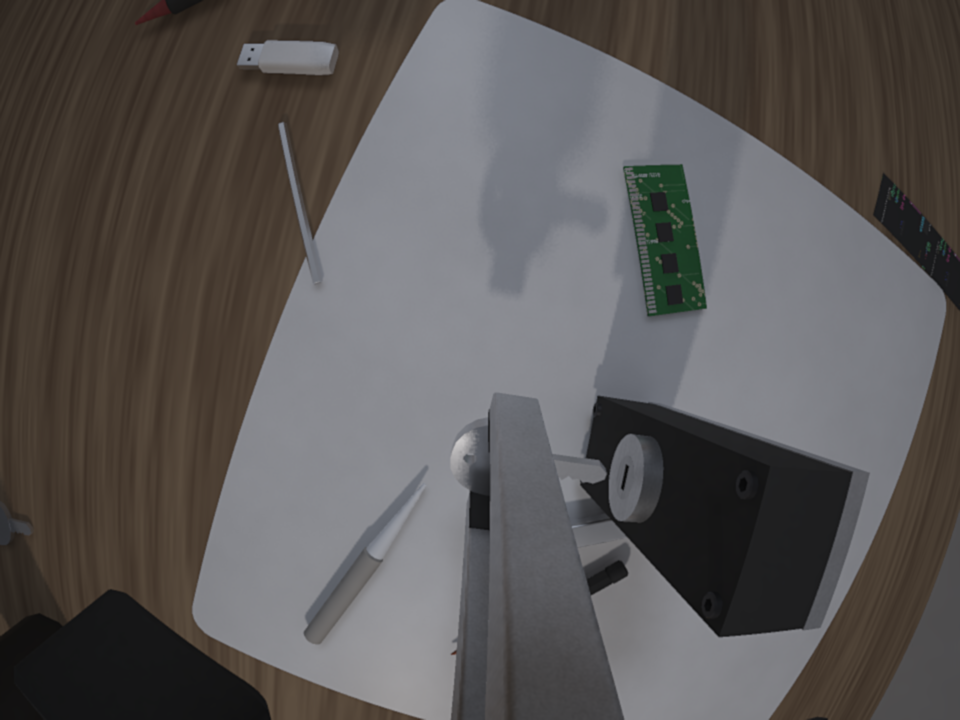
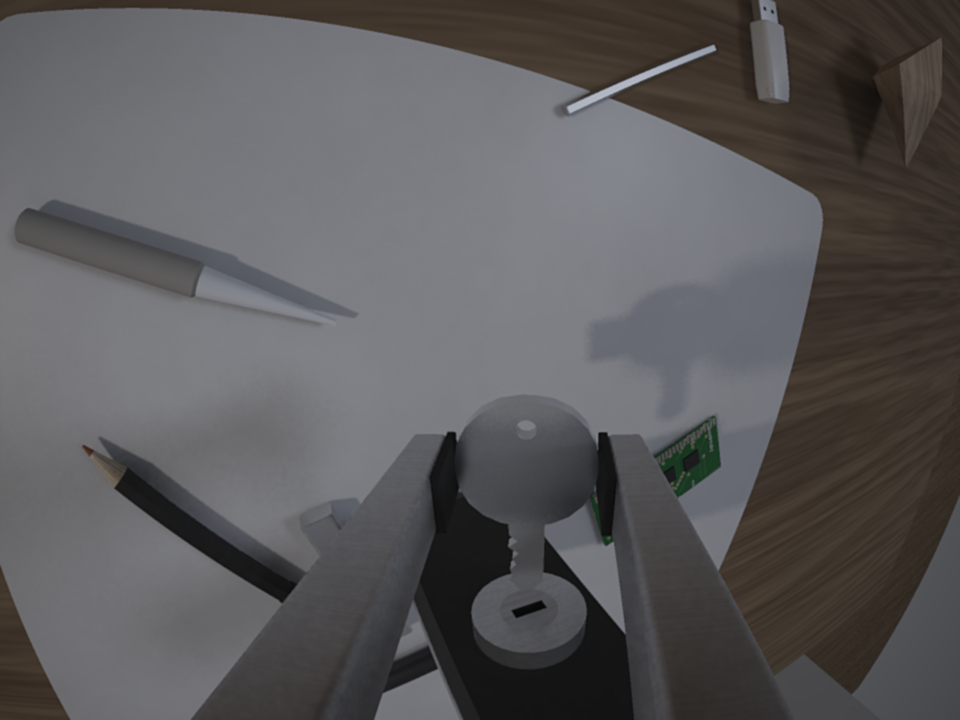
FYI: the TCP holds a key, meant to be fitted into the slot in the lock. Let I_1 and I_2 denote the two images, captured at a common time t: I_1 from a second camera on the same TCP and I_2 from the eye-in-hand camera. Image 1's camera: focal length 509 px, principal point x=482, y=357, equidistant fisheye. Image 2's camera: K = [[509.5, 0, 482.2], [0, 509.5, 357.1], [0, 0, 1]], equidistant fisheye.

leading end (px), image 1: x=604, y=473
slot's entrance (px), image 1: x=625, y=477
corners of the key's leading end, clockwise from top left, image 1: x=605, y=468, x=606, y=474, x=604, y=479, x=602, y=473
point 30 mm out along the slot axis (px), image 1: x=530, y=466
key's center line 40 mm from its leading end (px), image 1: x=476, y=455
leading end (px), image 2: x=525, y=586
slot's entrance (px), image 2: x=529, y=609
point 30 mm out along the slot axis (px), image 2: x=528, y=508
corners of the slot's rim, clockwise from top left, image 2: x=510, y=610, x=541, y=599, x=547, y=607, x=516, y=618
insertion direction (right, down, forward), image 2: [0.06, 0.95, 0.32]
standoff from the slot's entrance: 0.62 cm
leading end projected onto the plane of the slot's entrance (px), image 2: x=525, y=604
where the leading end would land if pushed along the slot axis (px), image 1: x=623, y=475

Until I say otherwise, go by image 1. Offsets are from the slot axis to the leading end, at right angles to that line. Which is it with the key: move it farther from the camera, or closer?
Move it closer to the camera, 1.8 mm.

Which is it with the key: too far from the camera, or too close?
Too far from the camera, 1.8 mm.

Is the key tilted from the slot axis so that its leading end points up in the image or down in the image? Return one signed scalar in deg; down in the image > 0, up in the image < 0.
+1

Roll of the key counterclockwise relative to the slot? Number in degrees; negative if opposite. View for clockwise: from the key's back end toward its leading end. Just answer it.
-28

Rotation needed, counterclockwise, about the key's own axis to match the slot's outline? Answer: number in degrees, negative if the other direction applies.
+28

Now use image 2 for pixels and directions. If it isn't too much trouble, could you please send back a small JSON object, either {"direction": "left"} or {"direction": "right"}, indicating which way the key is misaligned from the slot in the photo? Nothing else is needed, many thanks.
{"direction": "left"}
